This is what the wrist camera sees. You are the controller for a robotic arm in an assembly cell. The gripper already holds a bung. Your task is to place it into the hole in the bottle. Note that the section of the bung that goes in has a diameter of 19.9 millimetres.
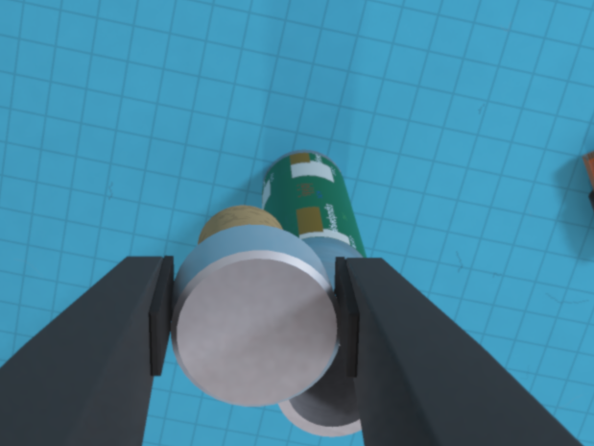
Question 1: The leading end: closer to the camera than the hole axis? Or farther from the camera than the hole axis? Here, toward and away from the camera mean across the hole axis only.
Closer
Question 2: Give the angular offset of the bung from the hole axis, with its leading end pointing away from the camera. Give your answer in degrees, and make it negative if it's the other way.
+1
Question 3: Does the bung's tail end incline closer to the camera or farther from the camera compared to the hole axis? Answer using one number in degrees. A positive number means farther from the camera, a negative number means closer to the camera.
-1
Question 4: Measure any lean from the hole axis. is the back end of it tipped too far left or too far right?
right
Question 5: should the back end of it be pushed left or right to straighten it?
left
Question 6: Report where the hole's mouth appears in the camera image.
[333, 386]
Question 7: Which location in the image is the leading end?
[242, 247]
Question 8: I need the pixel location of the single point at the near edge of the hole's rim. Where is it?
[330, 345]
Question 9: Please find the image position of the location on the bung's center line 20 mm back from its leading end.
[249, 287]
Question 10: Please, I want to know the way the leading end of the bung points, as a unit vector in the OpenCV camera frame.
[-0.08, -0.29, 0.95]
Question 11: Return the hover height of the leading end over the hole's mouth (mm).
4
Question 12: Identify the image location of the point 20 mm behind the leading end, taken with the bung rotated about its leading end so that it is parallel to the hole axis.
[240, 291]
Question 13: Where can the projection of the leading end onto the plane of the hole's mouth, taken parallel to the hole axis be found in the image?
[242, 241]
